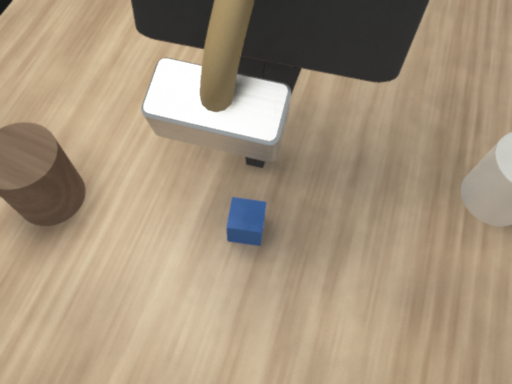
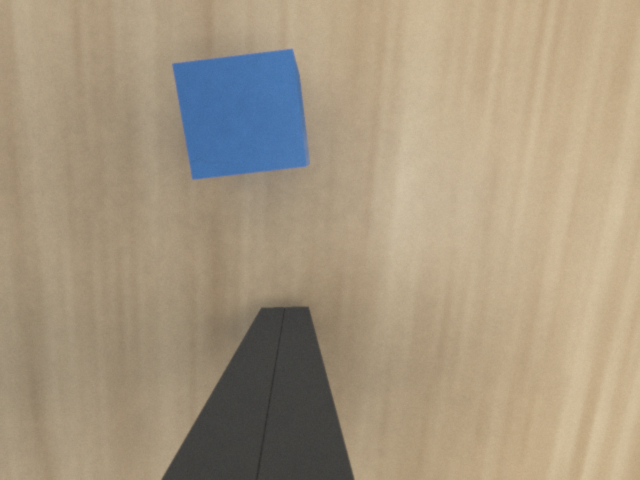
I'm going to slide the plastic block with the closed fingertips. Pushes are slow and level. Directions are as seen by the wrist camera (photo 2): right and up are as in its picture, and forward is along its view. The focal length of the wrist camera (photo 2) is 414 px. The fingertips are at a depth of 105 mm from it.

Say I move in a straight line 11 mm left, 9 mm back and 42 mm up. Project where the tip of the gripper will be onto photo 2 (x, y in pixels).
(235, 160)

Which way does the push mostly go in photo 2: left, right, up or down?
up

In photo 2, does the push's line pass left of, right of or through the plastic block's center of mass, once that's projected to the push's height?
Left of it

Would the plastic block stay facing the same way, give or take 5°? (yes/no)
no
